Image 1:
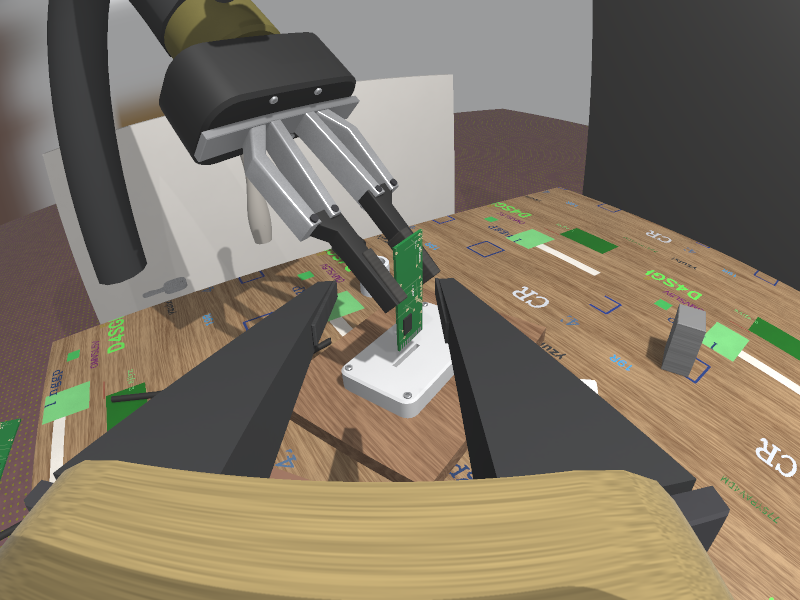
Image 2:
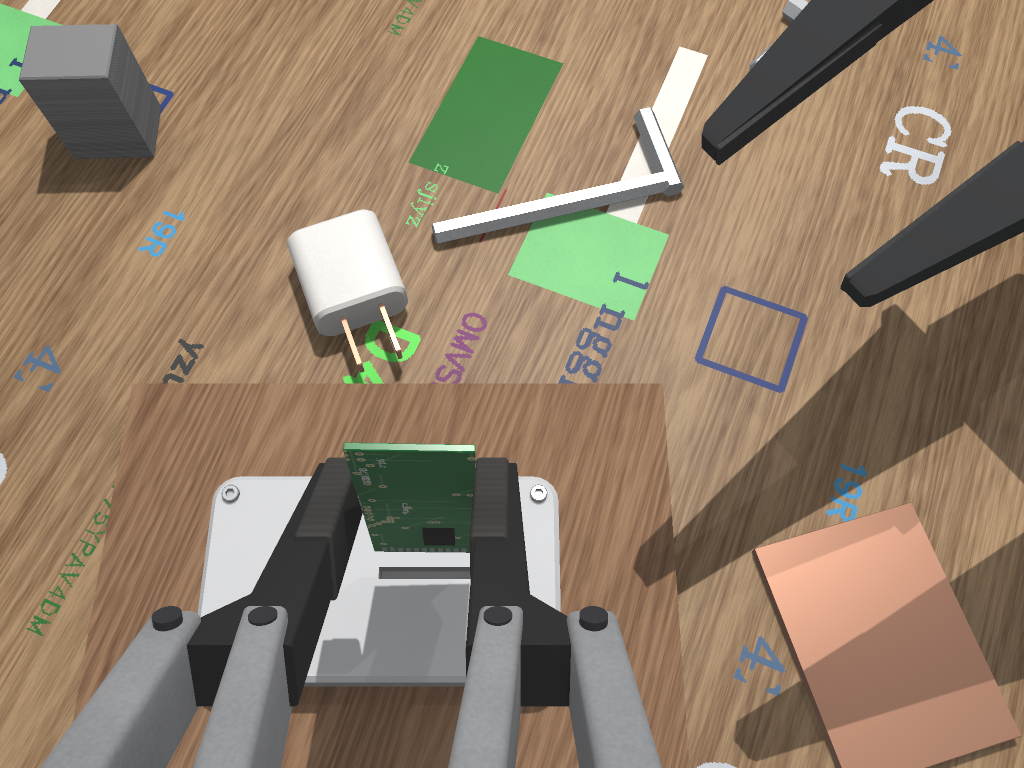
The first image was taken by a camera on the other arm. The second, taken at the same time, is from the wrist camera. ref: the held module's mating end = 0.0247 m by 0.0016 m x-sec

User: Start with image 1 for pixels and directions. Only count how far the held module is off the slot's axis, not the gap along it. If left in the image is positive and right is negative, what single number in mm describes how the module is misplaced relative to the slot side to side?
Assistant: -2.7 mm

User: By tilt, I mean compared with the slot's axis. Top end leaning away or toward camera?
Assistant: toward

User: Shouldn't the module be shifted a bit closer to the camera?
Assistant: No

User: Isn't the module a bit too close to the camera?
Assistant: Yes
